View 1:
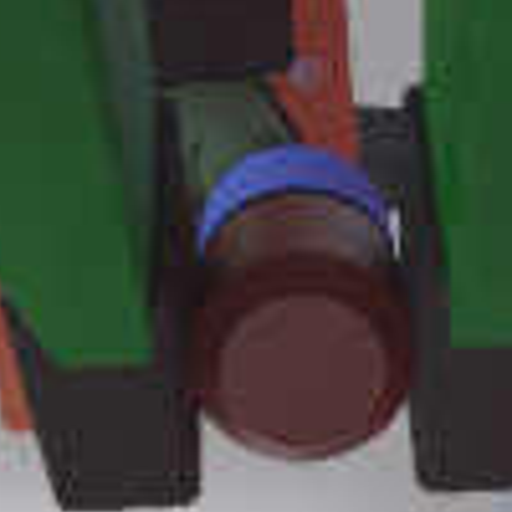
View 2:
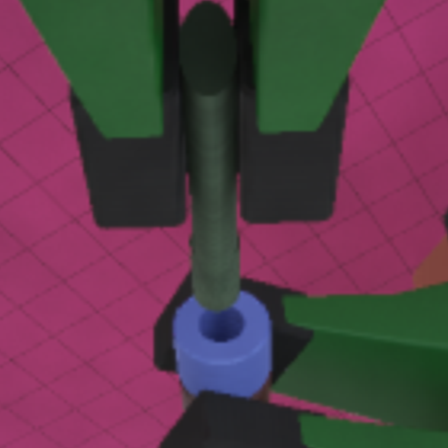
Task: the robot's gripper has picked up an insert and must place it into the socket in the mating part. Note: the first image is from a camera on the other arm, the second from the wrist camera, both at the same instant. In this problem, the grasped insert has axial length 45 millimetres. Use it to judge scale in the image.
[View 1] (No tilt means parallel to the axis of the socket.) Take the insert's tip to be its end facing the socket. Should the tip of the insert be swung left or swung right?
It should be swung left.
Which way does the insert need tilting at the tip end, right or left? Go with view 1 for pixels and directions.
Left
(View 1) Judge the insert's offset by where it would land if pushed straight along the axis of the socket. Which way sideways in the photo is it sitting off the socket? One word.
left
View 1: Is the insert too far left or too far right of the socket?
left
